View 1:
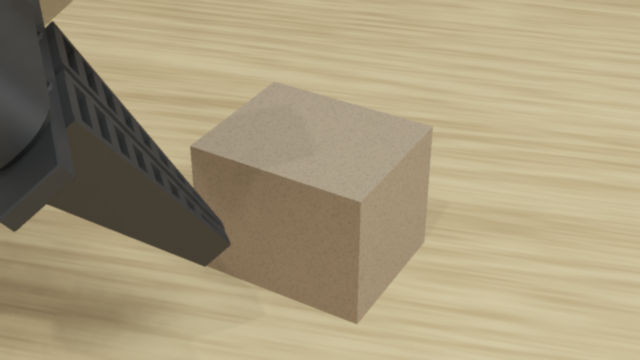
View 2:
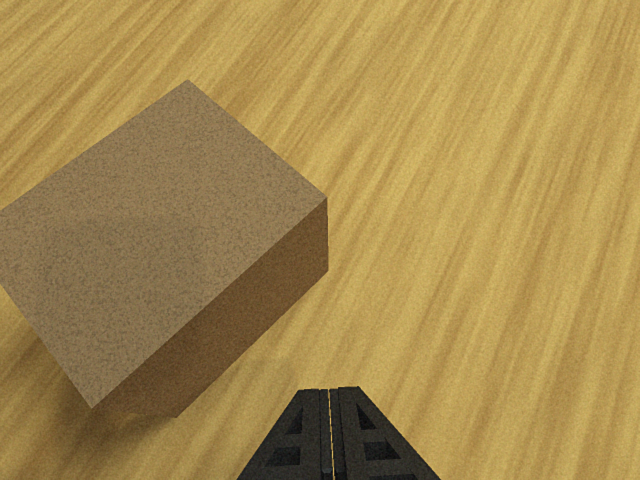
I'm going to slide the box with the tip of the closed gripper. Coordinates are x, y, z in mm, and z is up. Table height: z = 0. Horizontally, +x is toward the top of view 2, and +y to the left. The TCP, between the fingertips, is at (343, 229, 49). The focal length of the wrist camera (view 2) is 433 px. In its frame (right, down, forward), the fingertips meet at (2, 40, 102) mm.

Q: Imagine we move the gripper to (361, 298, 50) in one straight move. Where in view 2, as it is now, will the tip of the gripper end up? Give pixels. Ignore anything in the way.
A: (60, 337)

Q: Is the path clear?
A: No.

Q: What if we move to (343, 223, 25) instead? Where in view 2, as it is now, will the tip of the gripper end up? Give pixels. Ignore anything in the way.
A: (348, 414)

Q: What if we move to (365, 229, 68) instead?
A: (328, 300)

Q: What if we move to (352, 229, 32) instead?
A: (329, 381)

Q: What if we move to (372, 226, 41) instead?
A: (338, 300)
